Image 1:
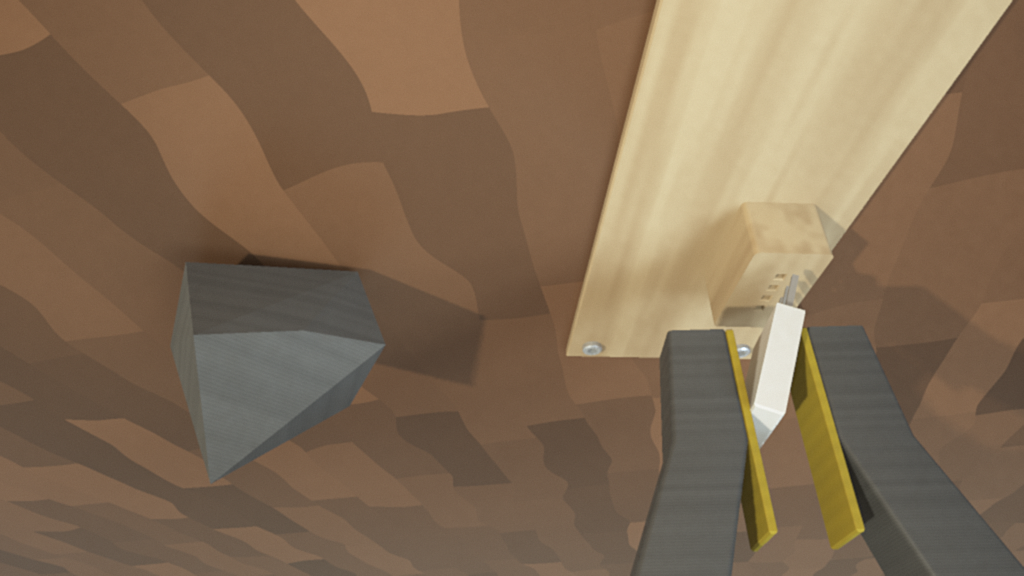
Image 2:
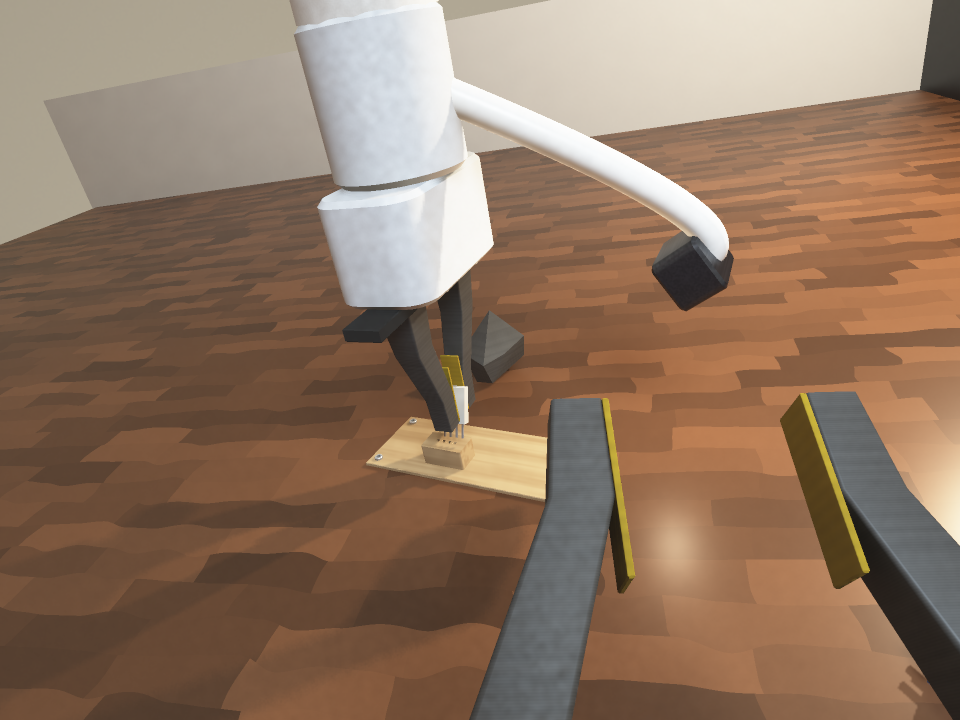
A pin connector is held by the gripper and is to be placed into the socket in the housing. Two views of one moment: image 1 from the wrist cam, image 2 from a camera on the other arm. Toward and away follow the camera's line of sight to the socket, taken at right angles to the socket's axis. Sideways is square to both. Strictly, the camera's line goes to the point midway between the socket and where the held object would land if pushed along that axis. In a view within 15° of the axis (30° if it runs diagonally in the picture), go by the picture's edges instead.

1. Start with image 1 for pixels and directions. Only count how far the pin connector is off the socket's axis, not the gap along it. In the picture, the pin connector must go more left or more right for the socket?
More left
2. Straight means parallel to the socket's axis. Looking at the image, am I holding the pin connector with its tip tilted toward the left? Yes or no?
No
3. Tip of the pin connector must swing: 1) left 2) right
1
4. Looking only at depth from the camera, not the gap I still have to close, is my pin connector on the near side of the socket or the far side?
It's on the near side.
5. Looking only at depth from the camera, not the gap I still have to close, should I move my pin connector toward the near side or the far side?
Toward the far side.
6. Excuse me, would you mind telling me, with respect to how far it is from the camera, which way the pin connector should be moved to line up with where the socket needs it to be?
Farther from the camera
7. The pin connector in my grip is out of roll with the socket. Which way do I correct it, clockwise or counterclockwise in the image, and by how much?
Clockwise, by 5°.
